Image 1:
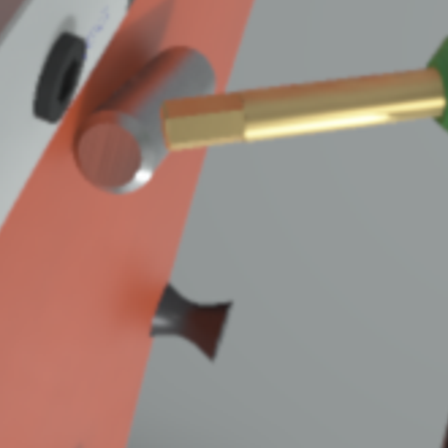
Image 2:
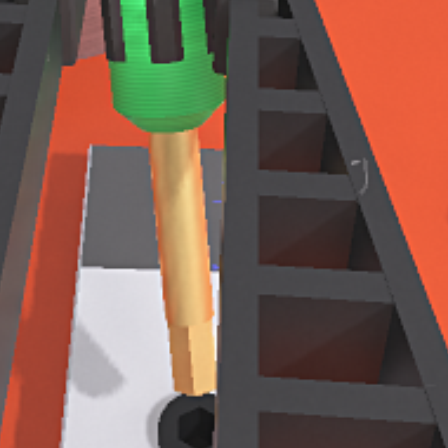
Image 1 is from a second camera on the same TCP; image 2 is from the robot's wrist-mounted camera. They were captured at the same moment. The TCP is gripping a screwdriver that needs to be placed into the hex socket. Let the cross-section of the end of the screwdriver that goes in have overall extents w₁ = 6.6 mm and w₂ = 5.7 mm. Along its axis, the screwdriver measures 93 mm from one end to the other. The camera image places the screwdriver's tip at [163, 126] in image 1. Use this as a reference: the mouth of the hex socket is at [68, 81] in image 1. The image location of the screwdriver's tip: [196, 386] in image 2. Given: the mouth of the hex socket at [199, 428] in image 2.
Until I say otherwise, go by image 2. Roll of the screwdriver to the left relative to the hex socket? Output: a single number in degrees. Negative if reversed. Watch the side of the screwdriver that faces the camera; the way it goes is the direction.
2

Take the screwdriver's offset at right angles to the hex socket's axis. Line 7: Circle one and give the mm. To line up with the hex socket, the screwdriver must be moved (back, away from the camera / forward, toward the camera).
Back, away from the camera, 2.3 mm

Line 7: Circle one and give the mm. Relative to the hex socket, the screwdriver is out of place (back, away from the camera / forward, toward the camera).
Forward, toward the camera, 2.3 mm

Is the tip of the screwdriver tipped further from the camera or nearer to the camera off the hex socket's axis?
nearer
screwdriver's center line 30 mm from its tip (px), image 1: [389, 97]
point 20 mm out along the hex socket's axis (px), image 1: [211, 133]
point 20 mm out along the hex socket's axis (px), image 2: [204, 345]
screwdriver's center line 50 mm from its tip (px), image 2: [162, 21]
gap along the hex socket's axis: 14.2 mm
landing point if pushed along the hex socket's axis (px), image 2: [193, 443]
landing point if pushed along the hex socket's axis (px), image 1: [61, 87]

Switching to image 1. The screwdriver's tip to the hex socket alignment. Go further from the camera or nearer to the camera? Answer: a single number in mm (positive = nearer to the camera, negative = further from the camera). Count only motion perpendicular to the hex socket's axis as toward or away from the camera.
-2.2

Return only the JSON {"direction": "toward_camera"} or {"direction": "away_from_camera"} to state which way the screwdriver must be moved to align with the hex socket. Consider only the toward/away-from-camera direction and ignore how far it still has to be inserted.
{"direction": "away_from_camera"}
